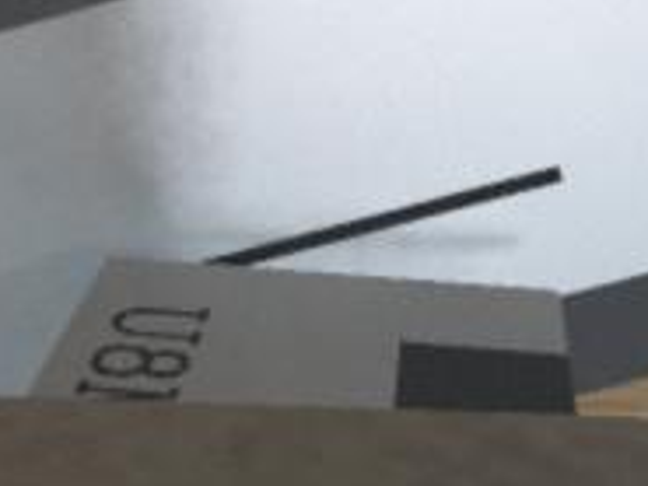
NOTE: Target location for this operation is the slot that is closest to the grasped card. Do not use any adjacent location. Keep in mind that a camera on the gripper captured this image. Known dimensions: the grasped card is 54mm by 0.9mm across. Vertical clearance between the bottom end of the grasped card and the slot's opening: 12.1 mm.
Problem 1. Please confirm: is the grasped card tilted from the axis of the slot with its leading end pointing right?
yes

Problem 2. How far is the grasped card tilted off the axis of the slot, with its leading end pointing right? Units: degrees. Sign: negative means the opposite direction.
9

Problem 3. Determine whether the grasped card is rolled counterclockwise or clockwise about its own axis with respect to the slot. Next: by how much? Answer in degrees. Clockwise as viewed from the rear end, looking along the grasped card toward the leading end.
clockwise, 17 deg

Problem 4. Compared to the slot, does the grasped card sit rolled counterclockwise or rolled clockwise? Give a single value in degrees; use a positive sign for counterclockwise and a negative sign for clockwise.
-17

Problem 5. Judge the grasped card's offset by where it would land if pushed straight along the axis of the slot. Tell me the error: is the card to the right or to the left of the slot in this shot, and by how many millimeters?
To the left, 3.6 millimeters

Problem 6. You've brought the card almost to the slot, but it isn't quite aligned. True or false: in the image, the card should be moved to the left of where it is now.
False

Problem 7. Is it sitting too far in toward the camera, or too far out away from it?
Too far out away from it
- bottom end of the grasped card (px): (328, 275)
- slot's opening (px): (349, 230)
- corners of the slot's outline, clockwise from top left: (139, 277), (558, 165), (562, 181), (144, 293)
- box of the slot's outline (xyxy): [139, 165, 562, 293]
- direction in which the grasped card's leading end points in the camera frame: [0.14, -0.25, 0.96]
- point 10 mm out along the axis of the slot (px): (355, 258)
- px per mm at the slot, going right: 7.9
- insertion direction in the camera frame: [0.00, -0.22, 0.97]
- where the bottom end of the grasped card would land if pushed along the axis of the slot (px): (323, 240)
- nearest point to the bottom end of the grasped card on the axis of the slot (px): (357, 264)
